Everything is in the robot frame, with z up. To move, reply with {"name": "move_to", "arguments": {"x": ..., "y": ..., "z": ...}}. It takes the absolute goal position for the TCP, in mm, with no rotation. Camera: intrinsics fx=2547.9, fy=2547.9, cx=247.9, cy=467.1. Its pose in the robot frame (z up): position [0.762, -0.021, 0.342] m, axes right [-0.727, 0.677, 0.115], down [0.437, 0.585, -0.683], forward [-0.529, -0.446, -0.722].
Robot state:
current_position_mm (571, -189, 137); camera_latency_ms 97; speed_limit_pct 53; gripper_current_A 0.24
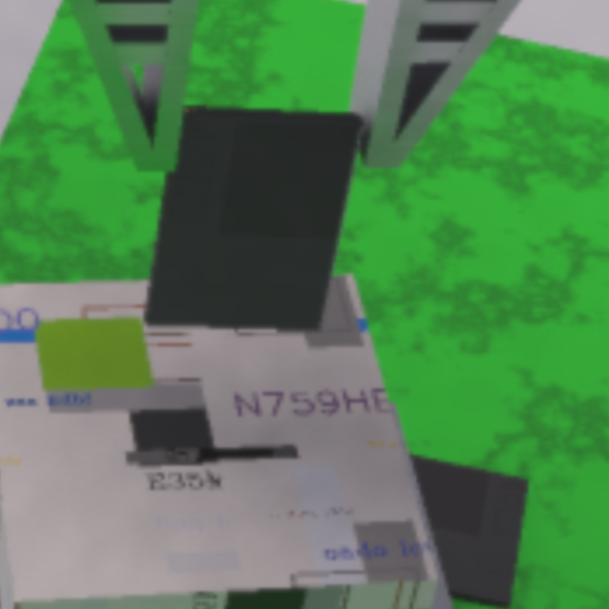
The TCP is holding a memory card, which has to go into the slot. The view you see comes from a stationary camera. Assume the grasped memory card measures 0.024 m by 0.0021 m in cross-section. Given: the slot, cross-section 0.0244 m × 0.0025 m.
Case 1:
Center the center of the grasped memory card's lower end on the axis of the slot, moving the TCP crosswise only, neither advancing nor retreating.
{"name": "move_to", "arguments": {"x": 571, "y": -189, "z": 137}}

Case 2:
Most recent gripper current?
0.24 A

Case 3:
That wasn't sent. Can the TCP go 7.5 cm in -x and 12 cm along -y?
{"name": "move_to", "arguments": {"x": 496, "y": -309, "z": 137}}
